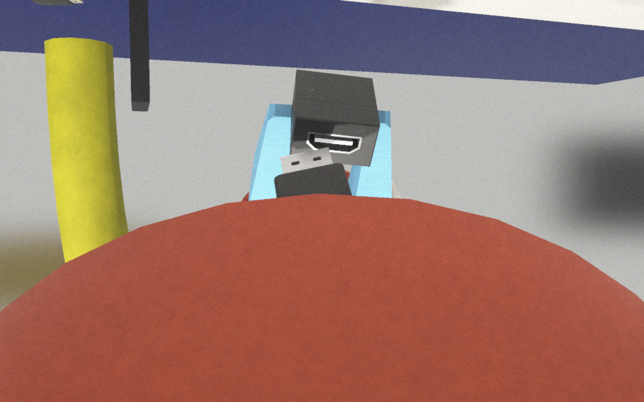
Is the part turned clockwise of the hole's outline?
No.
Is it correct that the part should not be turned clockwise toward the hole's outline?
No
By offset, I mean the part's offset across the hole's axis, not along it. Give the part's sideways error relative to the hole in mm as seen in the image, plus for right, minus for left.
-8.3 mm
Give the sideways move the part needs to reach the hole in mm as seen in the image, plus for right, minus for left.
+8.3 mm
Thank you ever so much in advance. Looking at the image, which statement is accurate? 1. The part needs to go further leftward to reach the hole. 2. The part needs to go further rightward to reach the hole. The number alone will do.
2
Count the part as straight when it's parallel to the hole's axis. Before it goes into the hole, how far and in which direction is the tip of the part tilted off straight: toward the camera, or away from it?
3° toward the camera
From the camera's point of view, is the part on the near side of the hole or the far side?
The far side.
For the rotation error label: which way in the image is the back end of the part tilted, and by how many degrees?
Right, 8°
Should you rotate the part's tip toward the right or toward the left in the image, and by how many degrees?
Toward the right, 8°
